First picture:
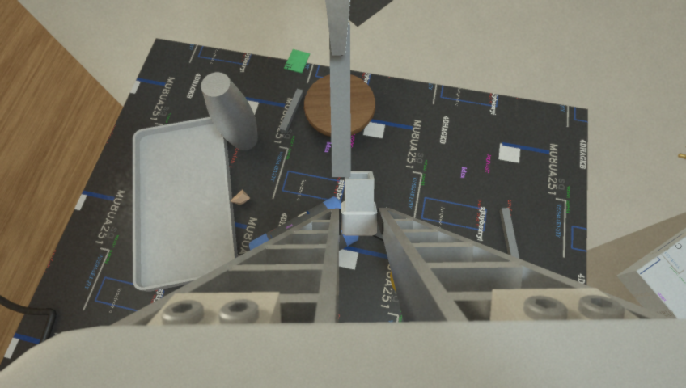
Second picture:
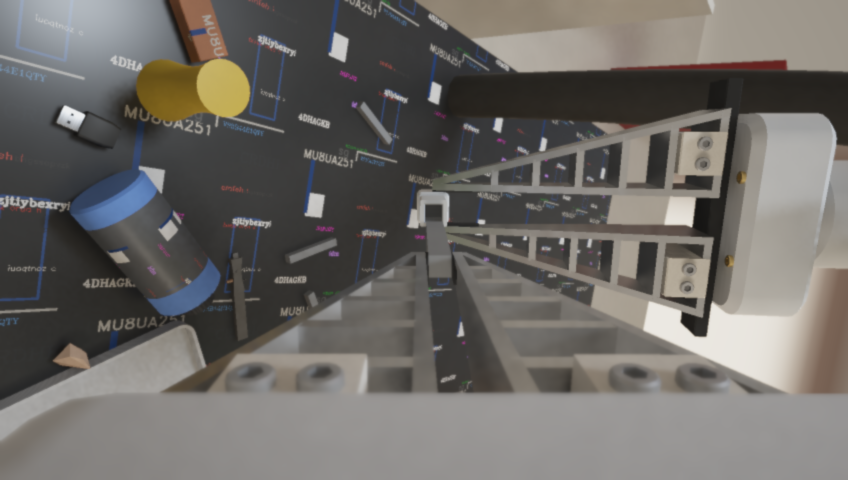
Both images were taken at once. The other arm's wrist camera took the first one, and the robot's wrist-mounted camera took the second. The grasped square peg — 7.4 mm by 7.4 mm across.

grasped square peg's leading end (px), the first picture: (341, 174)
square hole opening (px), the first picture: (358, 175)
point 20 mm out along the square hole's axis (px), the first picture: (359, 126)
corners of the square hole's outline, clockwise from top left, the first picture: (349, 172), (367, 172), (368, 178), (349, 178)
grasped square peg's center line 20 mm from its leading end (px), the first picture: (340, 125)
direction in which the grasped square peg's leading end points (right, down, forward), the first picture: [0.01, 0.94, 0.34]
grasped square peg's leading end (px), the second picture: (434, 229)
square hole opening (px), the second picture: (433, 213)
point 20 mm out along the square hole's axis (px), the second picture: (435, 222)
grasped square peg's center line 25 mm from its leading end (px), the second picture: (436, 243)
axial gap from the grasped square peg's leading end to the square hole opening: 0.7 mm
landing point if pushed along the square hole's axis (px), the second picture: (434, 229)
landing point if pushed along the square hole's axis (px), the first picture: (341, 175)

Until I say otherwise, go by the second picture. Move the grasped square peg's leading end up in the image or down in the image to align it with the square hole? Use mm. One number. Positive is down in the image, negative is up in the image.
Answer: -7.1

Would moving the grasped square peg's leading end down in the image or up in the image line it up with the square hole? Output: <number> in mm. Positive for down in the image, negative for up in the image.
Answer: -7.1
